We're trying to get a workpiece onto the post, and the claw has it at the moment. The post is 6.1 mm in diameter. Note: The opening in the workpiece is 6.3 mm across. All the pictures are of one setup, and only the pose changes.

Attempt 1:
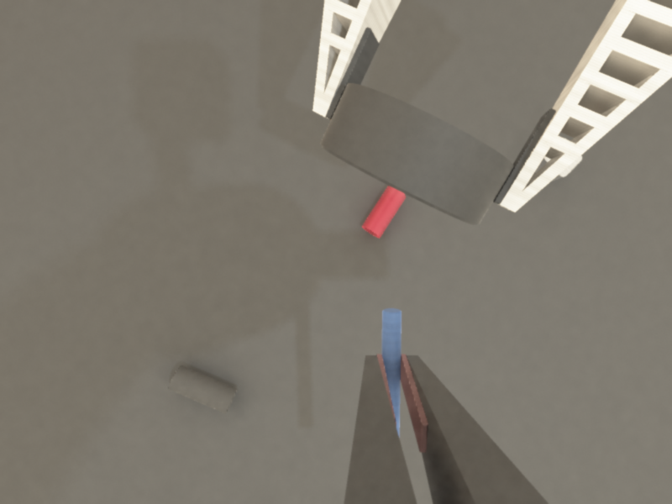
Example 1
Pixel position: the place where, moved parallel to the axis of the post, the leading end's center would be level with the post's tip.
(395, 305)

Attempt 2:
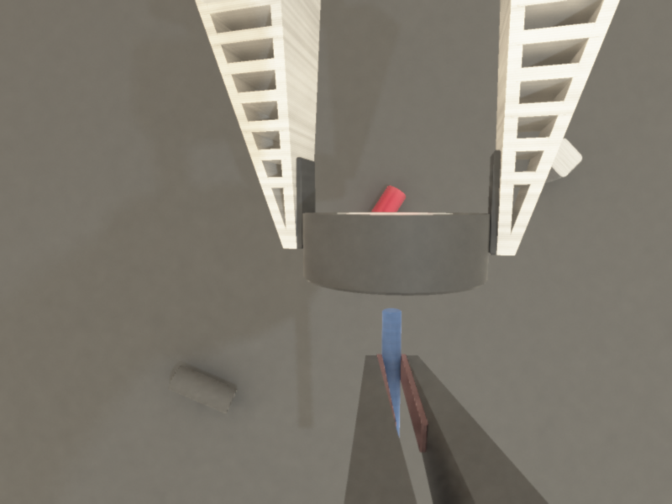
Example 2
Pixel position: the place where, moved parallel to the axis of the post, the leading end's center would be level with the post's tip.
(391, 310)

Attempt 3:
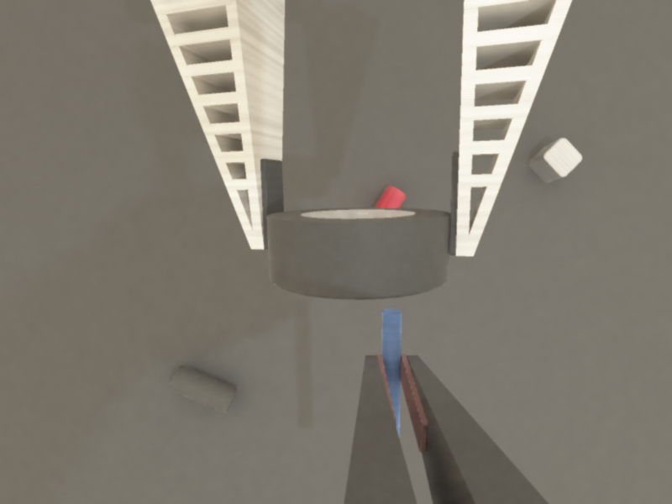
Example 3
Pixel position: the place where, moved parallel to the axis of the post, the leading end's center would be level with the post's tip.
(358, 308)

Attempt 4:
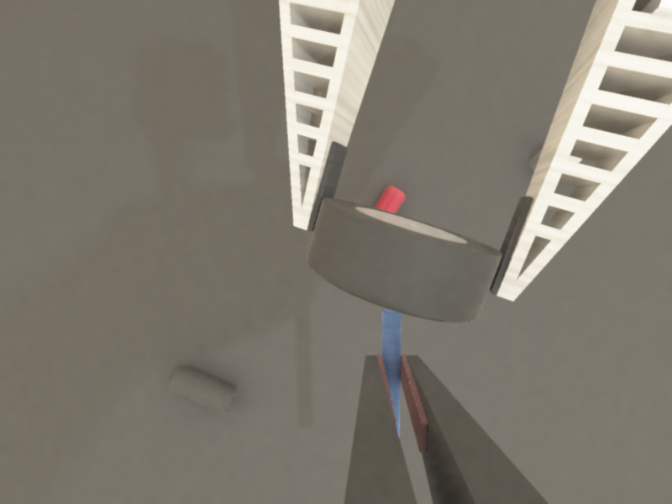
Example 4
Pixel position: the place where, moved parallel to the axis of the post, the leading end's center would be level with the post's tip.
(390, 309)

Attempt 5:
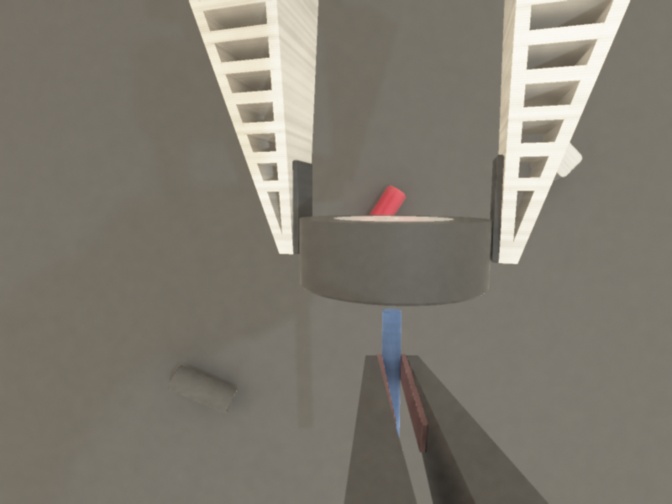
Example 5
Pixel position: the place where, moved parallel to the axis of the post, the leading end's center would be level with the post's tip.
(390, 313)

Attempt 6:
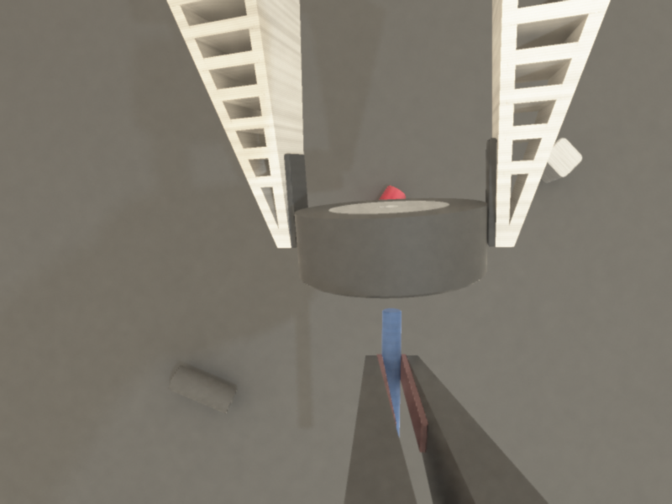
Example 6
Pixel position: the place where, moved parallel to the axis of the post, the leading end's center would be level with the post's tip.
(389, 312)

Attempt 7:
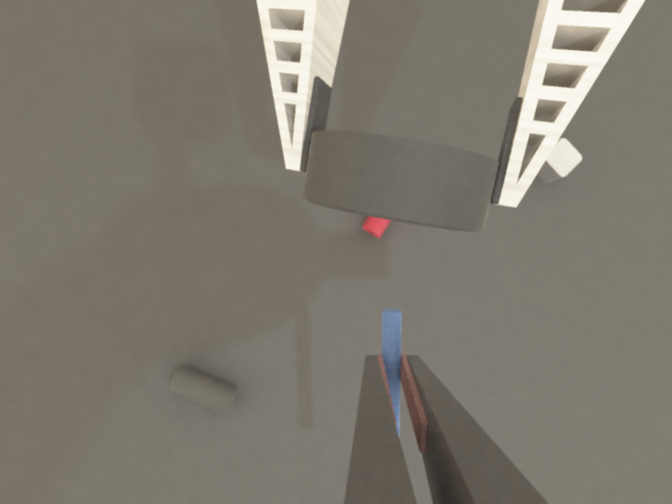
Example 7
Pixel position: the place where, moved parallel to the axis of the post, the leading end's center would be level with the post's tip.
(389, 309)

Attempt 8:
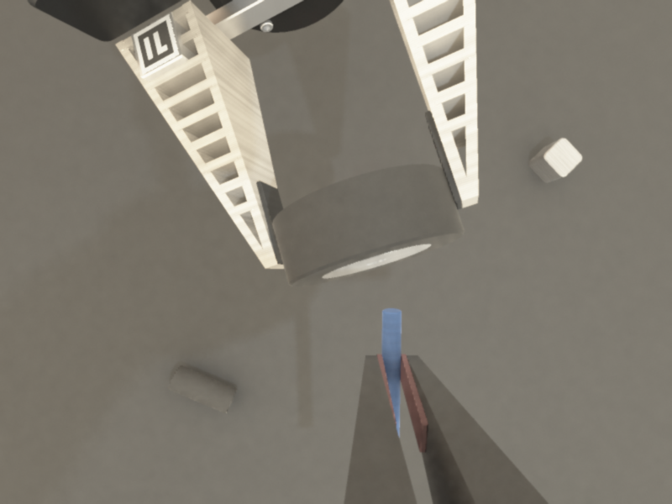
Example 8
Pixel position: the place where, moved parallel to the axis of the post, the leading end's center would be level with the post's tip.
(375, 310)
